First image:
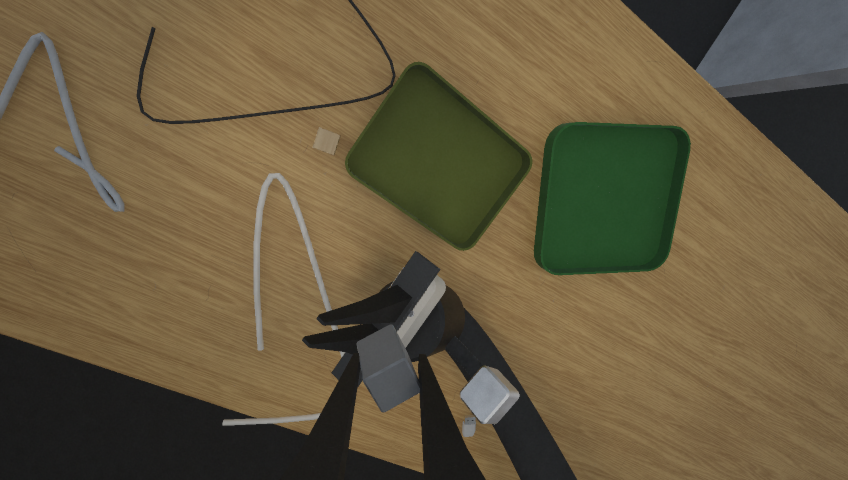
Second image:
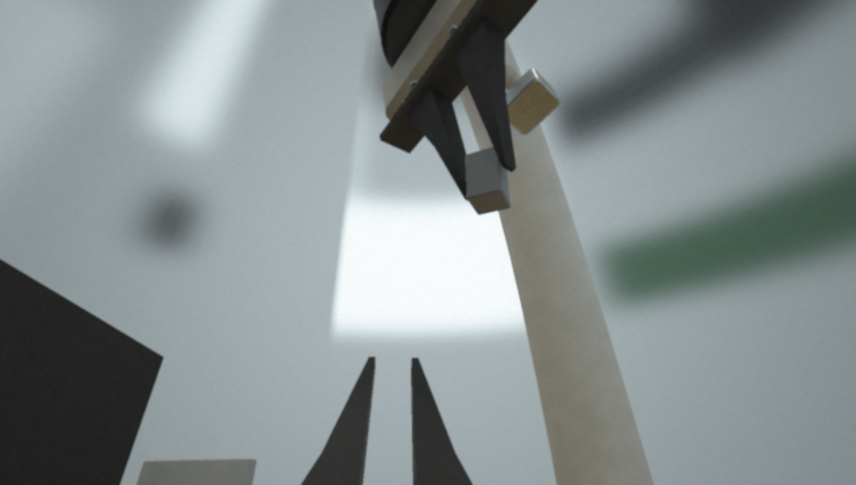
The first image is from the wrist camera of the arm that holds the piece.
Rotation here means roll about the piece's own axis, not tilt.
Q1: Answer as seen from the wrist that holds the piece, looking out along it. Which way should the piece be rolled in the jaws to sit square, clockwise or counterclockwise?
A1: Clockwise
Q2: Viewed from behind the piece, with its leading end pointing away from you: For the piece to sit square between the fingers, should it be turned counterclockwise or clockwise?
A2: Clockwise
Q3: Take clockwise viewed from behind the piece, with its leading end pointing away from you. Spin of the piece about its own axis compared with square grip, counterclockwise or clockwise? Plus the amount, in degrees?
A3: 27.1° counterclockwise
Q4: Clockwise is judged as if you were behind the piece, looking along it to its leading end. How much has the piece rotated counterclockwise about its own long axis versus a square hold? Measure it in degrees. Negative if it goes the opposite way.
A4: +27.1
